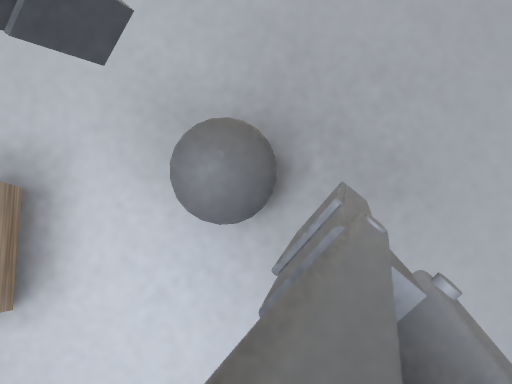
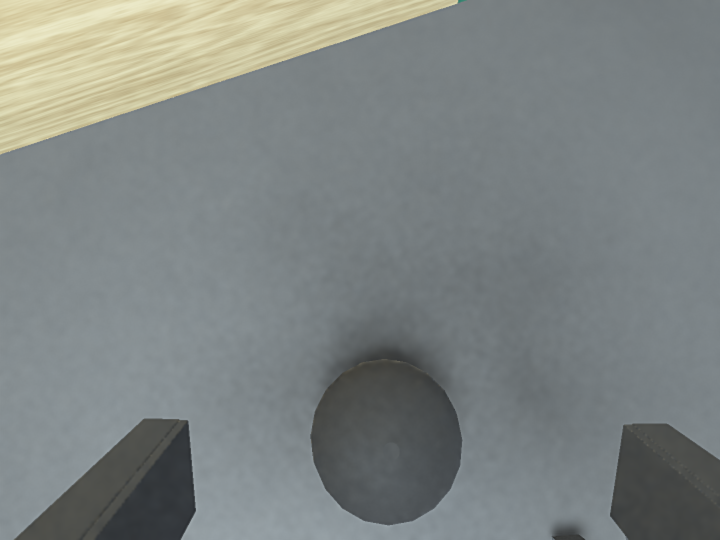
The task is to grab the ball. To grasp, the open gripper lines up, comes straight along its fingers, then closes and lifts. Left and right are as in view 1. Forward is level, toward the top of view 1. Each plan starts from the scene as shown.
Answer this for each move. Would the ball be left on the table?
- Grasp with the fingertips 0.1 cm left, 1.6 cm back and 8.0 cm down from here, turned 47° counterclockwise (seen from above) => No
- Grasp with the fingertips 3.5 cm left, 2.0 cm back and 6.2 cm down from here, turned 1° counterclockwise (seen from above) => Yes
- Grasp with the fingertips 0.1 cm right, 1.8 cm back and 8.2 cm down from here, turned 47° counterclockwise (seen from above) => No
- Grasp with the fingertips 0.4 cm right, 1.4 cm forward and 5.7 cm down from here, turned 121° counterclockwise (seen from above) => No
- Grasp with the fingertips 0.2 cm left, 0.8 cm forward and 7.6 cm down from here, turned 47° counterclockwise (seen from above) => No
